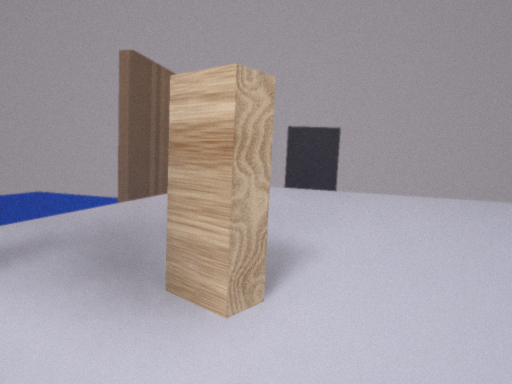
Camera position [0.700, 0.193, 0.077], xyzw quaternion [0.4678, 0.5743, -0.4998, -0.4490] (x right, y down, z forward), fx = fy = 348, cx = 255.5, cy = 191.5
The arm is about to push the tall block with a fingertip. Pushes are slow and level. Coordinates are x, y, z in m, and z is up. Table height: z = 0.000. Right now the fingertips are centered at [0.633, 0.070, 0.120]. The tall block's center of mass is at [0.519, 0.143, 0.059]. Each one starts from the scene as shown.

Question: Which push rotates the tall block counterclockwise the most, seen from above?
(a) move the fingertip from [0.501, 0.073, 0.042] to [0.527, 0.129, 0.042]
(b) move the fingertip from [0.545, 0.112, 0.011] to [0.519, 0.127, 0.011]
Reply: (a)
